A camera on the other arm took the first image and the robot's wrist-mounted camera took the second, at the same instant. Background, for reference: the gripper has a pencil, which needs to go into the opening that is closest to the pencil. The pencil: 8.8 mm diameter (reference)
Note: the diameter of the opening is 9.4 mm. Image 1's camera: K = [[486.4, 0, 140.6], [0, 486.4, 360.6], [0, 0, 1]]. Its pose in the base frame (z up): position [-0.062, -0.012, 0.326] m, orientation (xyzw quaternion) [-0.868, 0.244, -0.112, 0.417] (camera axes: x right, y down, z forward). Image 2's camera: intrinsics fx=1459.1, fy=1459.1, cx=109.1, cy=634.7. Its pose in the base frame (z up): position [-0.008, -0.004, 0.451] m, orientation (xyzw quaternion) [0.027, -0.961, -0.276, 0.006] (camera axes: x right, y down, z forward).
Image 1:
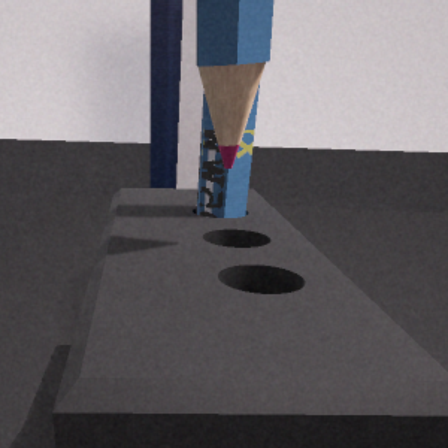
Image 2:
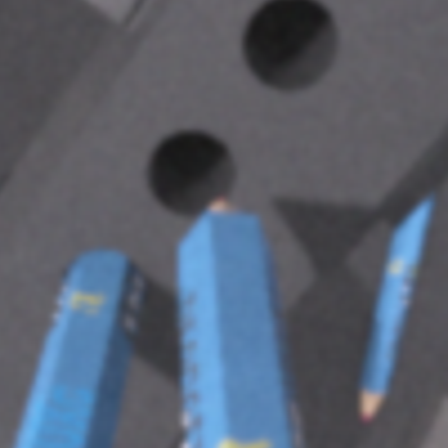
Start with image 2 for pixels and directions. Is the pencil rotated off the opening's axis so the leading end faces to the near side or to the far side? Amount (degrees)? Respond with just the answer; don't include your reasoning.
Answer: Far side, 1°
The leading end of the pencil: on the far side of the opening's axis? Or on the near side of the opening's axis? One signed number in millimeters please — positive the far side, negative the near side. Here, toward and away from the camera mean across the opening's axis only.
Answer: -1
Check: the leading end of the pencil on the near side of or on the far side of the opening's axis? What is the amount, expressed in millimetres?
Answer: Near side, 1 mm
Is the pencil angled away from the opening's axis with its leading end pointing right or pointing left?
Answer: Left
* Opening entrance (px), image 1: [236, 238]
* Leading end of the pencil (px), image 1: [228, 168]
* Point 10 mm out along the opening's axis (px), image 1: [244, 161]
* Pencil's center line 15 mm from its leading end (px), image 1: [232, 22]
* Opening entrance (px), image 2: [191, 174]
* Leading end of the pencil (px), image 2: [221, 204]
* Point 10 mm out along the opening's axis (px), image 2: [184, 213]
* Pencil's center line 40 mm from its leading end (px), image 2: [242, 411]
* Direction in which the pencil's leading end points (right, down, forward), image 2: [0.02, -0.63, 0.78]
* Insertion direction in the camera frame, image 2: [0.11, -0.63, 0.77]
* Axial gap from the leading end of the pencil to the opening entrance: 10 mm
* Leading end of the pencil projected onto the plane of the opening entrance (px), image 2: [225, 167]
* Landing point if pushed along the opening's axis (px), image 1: [221, 243]
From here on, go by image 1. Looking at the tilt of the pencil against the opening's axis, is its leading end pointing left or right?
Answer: Right
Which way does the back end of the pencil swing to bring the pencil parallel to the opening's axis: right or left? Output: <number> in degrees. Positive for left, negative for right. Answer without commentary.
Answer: -3
